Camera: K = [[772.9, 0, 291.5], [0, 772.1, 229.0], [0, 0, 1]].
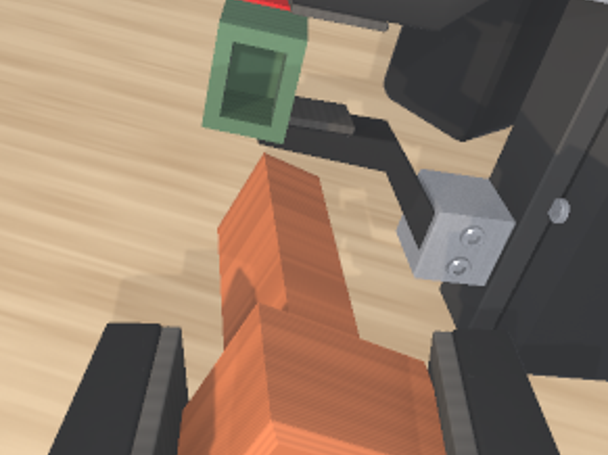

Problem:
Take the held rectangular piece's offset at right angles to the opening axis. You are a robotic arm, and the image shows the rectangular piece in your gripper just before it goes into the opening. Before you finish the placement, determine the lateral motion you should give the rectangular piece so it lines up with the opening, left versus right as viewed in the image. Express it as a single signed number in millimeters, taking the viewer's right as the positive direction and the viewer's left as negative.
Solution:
-4 mm

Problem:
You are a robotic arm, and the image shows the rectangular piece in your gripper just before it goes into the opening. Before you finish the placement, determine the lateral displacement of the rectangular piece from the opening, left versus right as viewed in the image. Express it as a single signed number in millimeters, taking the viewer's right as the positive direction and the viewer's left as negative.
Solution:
+4 mm

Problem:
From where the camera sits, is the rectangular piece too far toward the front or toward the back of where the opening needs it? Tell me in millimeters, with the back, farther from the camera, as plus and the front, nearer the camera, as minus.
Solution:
-1 mm

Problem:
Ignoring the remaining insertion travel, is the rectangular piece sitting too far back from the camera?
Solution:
No.

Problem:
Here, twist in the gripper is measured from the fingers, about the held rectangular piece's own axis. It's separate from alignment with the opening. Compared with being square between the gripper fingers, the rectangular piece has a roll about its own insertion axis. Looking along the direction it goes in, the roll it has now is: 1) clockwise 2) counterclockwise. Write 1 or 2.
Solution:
1

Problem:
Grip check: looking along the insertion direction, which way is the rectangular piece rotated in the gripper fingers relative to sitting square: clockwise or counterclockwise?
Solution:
Clockwise

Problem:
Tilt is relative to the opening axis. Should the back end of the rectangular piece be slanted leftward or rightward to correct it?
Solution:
It should be slanted leftward.

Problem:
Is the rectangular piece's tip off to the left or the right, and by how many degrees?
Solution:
The left, 8°

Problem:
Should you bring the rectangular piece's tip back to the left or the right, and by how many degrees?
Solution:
The right, 8°

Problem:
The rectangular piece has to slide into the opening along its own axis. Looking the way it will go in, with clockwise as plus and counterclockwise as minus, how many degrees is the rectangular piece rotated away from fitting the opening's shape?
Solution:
+18°

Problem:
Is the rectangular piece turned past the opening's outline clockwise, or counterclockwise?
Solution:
clockwise
